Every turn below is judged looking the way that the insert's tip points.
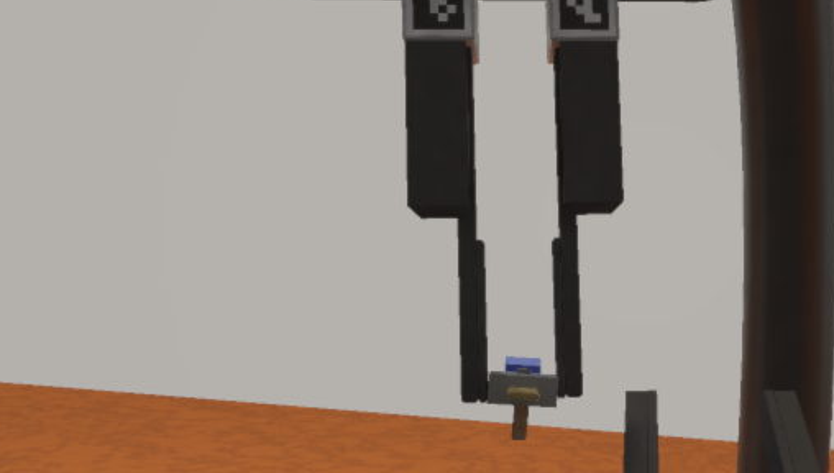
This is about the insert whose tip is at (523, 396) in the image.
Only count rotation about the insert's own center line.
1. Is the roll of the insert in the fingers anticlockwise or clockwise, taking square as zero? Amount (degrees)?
Anticlockwise, 6°
